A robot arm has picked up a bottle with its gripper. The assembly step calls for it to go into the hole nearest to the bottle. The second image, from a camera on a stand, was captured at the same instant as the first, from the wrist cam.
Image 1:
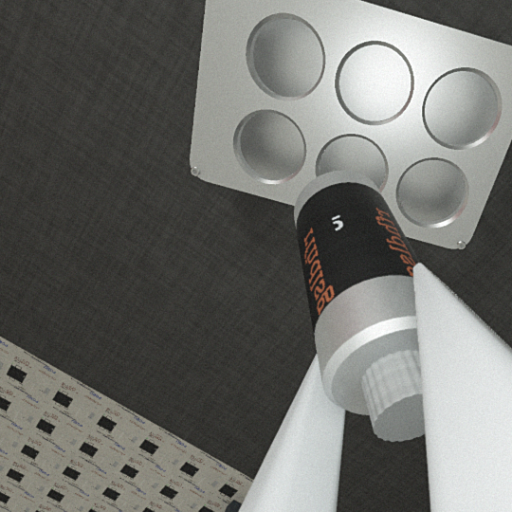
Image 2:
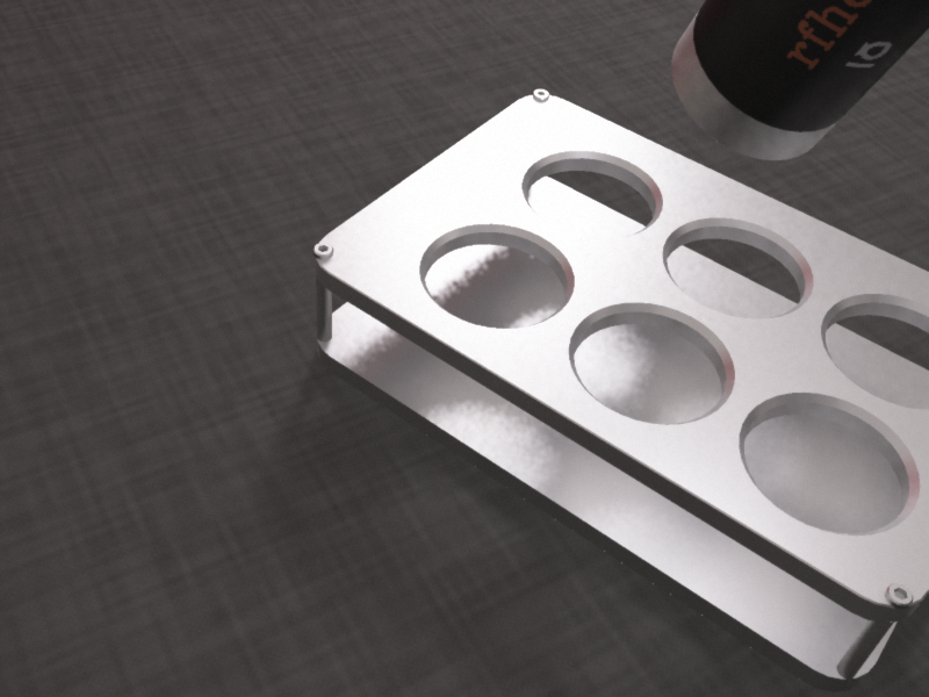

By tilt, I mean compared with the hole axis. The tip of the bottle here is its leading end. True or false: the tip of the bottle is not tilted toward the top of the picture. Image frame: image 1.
False

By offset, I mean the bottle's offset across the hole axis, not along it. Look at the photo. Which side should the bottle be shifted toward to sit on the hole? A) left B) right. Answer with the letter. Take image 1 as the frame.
A

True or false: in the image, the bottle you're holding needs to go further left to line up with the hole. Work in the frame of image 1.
True

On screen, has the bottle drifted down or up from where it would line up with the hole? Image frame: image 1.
Up

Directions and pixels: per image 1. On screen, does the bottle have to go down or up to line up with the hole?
Down

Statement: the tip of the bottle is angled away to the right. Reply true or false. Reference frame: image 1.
false
